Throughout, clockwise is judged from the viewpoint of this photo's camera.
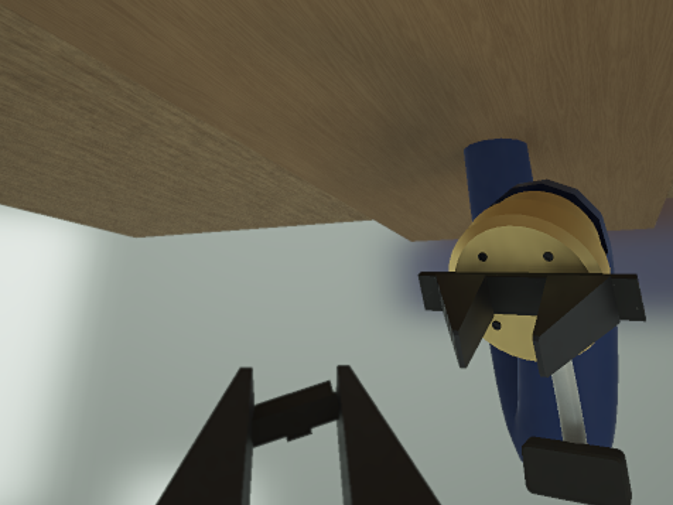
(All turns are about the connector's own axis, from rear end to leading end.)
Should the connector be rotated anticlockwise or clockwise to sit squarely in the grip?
Clockwise
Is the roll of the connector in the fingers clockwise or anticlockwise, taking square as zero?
Anticlockwise
